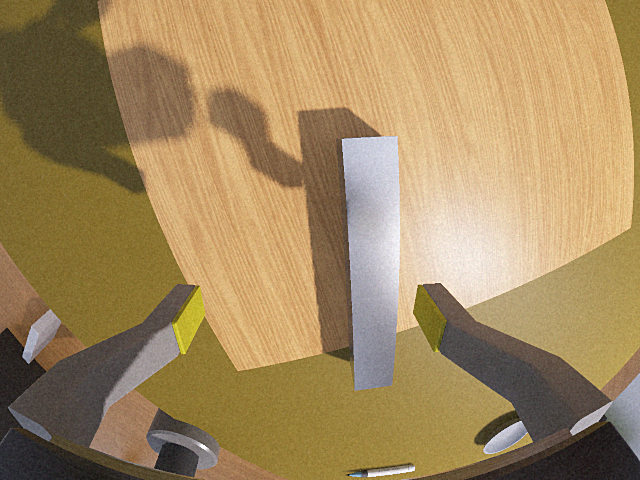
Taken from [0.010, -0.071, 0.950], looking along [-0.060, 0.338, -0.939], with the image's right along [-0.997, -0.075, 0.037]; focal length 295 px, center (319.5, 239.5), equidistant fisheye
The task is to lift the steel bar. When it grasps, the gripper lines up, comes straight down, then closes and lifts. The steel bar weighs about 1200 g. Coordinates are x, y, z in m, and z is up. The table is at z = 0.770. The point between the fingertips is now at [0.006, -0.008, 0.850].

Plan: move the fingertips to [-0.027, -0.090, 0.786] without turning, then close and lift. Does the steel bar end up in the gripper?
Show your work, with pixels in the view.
Open fingertips: [297, 107] and [449, 117]
Their height above the table: 0.016 m
Way in: clear.
Between the pads: nothing. They close 0.007 m to the side of it.
Answer: No.
